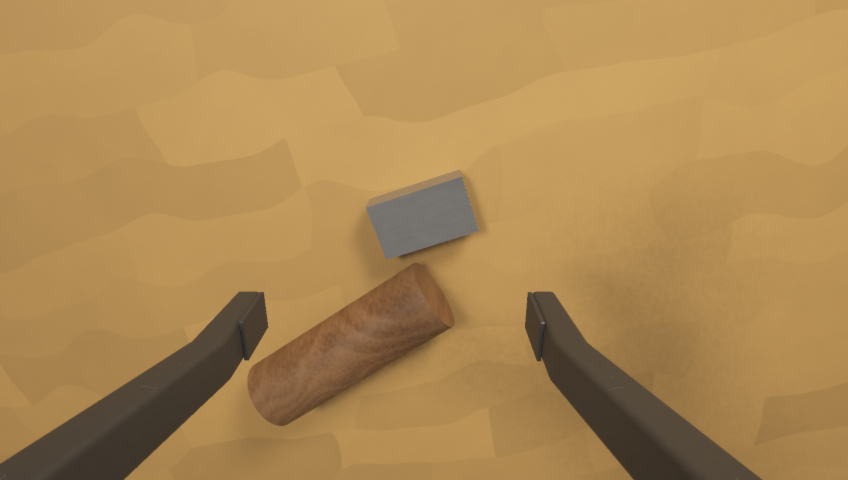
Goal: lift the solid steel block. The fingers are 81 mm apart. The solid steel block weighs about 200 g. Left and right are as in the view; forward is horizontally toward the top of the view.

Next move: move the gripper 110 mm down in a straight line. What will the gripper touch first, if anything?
Nothing
